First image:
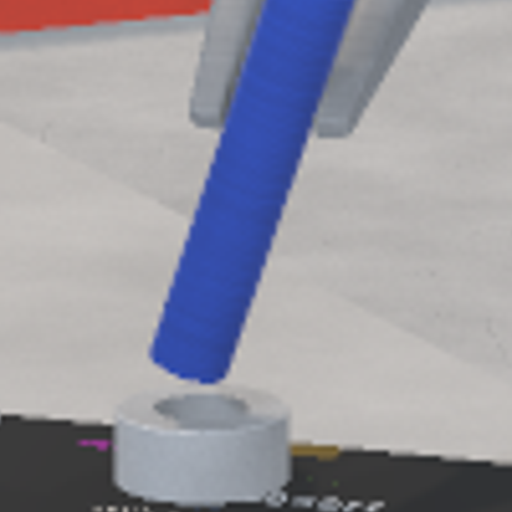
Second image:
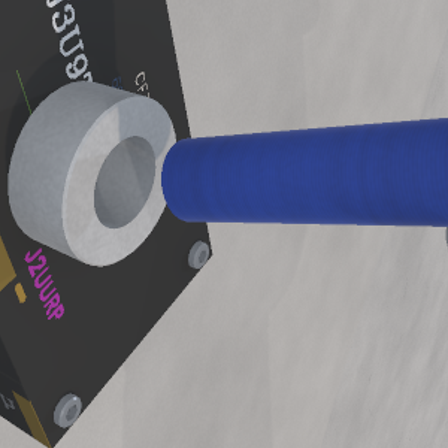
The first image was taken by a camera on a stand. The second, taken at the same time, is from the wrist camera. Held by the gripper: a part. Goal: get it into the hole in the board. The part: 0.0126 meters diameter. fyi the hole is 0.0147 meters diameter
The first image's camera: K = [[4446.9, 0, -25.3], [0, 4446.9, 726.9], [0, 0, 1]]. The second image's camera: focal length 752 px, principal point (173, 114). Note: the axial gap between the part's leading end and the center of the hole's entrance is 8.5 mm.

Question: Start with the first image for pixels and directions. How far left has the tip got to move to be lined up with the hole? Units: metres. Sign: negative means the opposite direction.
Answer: -0.002
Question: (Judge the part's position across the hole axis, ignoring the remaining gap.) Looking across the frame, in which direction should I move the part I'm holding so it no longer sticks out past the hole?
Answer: To the right.
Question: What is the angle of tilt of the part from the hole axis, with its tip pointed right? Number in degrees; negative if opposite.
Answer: -17
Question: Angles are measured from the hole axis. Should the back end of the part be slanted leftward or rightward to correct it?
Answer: It should be slanted leftward.
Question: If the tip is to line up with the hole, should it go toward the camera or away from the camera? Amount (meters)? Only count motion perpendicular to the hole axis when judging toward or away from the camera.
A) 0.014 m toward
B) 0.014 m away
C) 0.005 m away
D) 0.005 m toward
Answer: C
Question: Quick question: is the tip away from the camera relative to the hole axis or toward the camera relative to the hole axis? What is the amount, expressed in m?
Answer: Toward, 0.005 m
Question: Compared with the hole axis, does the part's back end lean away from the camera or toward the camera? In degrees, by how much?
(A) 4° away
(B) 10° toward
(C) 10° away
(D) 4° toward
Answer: B
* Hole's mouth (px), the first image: (201, 407)
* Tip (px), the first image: (188, 362)
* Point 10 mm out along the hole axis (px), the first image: (201, 344)
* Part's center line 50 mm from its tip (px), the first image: (286, 69)
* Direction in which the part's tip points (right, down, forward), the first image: [-0.27, 0.83, 0.50]
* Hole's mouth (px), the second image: (126, 182)
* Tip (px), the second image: (189, 179)
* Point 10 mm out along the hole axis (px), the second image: (178, 201)
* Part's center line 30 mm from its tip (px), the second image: (370, 174)
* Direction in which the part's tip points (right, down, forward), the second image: [-0.73, 0.08, 0.67]
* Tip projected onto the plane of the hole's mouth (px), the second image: (146, 164)
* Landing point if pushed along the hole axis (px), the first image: (188, 415)
